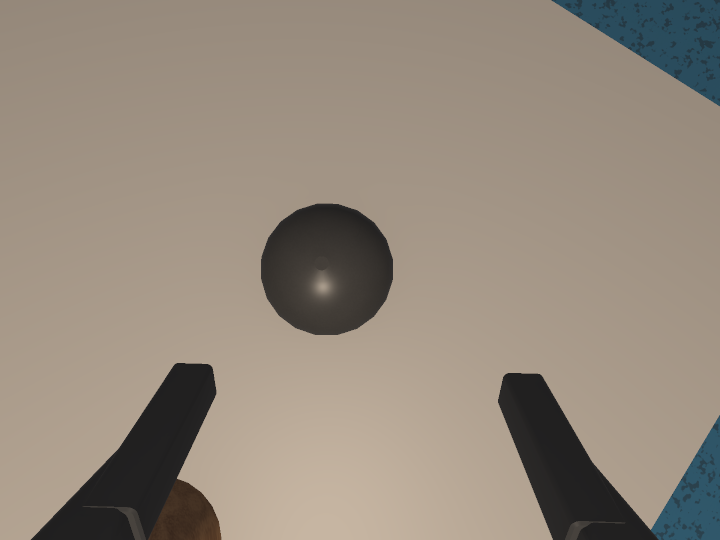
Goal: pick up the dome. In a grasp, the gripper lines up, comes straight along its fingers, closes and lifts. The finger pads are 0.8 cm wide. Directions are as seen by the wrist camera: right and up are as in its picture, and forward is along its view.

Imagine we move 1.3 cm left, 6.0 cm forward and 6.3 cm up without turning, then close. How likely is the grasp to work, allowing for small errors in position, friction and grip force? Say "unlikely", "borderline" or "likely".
unlikely

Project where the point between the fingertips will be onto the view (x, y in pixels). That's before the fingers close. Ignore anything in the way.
[326, 195]
